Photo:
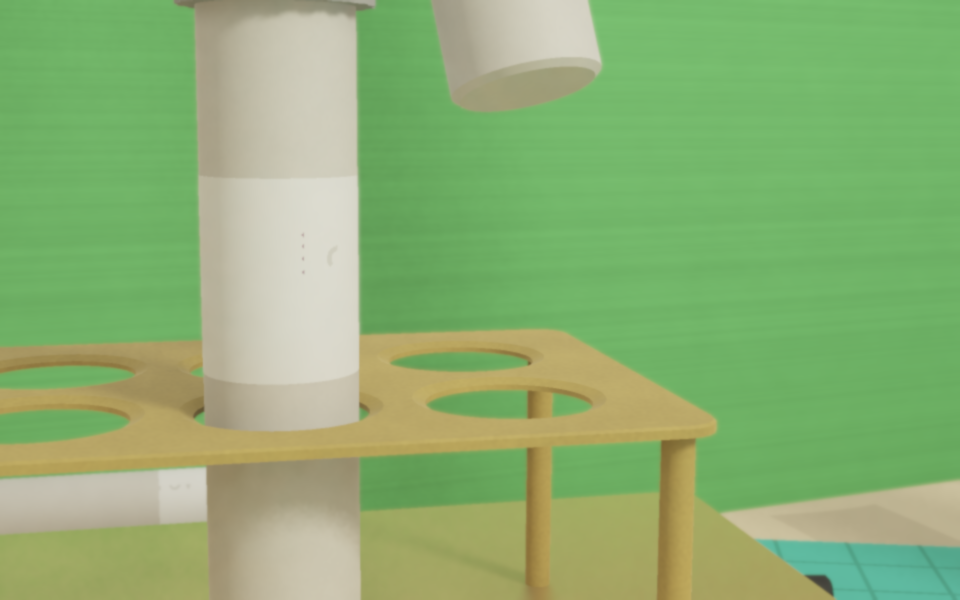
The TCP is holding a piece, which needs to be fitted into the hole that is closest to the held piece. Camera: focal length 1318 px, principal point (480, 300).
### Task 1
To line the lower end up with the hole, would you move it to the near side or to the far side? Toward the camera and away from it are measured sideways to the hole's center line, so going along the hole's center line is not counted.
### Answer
far side
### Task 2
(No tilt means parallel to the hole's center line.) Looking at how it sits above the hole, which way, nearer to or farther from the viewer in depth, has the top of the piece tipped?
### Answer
Away from the viewer
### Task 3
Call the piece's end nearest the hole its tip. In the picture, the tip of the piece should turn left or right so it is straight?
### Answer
left
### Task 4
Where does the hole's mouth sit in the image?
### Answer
(509, 396)
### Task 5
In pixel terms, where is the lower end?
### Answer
(527, 90)
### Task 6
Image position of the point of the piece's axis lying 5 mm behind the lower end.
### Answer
(520, 57)
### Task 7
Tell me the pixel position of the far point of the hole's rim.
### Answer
(509, 379)
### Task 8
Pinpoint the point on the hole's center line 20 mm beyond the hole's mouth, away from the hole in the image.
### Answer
(510, 267)
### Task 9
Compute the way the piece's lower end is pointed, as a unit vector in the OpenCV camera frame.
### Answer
[0.20, 0.97, -0.11]
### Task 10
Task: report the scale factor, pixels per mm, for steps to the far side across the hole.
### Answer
1.4
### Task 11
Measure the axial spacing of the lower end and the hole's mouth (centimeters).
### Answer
4.66 cm
